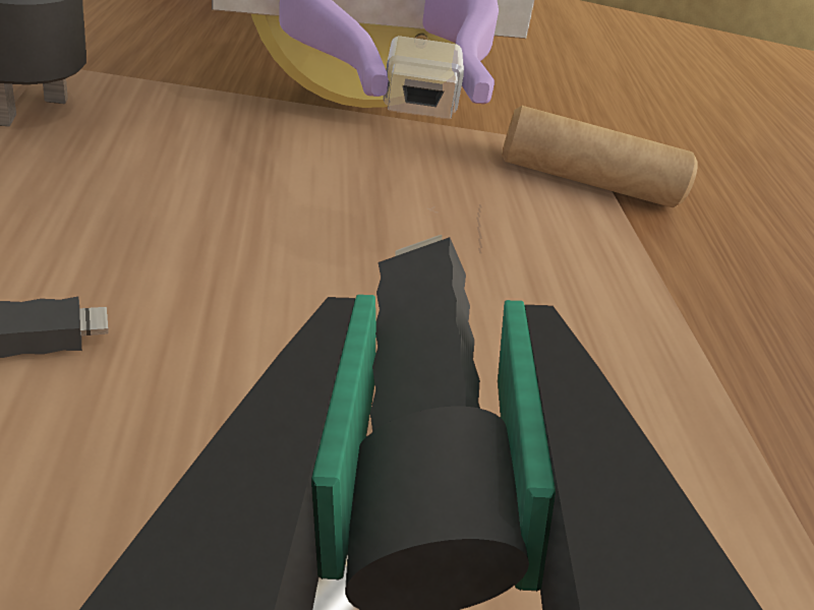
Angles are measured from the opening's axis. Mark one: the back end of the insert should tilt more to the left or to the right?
left
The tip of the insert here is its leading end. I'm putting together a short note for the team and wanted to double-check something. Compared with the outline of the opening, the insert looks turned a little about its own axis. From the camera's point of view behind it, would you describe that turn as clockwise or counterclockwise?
Counterclockwise
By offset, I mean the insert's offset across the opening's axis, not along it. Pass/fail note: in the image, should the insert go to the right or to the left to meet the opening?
To the left
